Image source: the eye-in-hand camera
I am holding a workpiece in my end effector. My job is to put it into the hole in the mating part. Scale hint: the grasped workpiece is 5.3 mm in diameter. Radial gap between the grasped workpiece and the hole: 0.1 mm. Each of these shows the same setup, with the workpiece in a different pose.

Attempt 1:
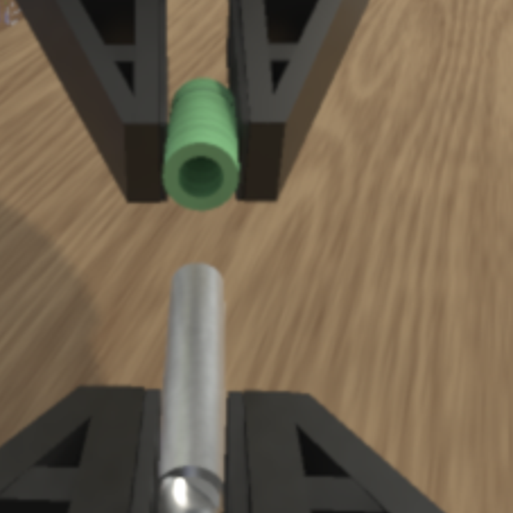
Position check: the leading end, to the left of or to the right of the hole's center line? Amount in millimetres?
0.0 mm

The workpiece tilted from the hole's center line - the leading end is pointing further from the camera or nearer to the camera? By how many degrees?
0 degrees
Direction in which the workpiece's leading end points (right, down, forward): [0.02, -0.35, 0.94]

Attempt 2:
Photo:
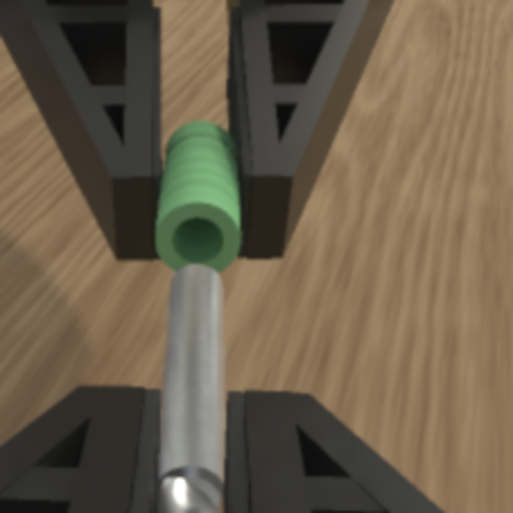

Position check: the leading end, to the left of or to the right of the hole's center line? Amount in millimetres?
0.0 mm

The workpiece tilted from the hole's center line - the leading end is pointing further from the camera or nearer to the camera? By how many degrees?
0 degrees
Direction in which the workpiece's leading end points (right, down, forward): [0.02, -0.35, 0.94]

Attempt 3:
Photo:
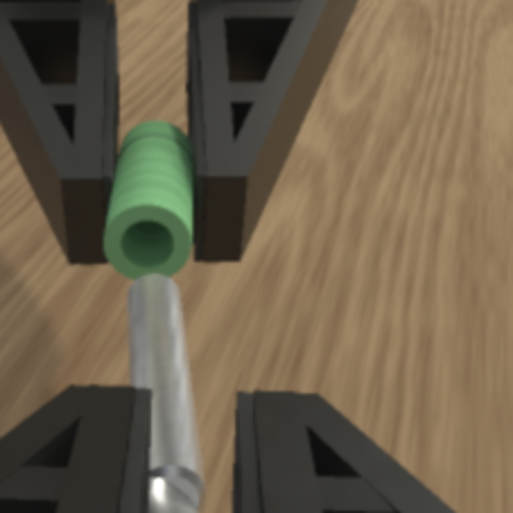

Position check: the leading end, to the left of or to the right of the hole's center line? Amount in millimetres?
Right, 1.1 mm

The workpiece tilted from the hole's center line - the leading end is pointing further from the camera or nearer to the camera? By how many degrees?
Further, 3 degrees
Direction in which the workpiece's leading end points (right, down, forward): [-0.08, -0.31, 0.95]

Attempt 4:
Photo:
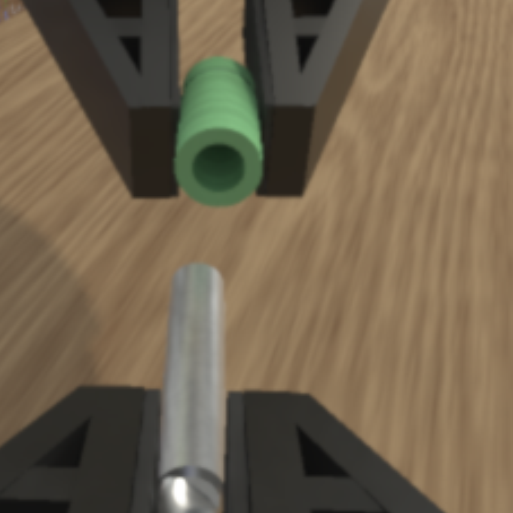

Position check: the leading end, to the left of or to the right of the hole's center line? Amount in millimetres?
Left, 2.0 mm

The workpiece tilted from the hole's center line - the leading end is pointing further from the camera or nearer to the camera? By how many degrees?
0 degrees
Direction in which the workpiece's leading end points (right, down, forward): [0.02, -0.35, 0.94]
